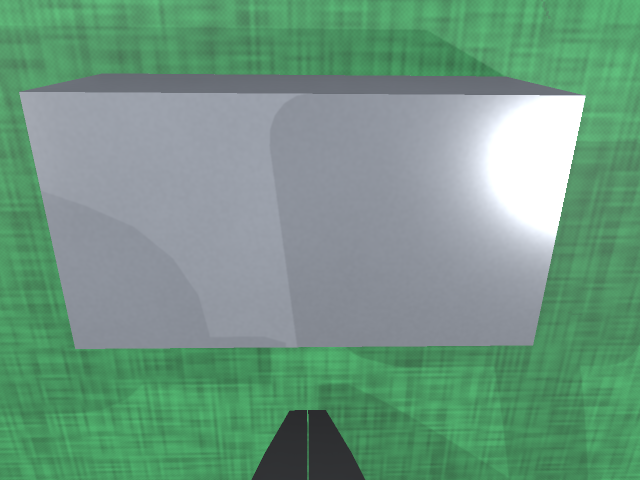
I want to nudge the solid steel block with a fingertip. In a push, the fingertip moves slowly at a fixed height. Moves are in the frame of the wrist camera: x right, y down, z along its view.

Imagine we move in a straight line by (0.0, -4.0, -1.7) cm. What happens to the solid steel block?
It slides along with almost no turn.

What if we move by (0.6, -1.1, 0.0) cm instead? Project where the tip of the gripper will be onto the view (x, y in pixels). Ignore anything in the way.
(340, 373)

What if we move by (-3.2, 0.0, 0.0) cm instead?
(141, 432)

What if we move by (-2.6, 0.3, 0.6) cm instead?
(183, 438)

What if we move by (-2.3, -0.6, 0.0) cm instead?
(191, 401)
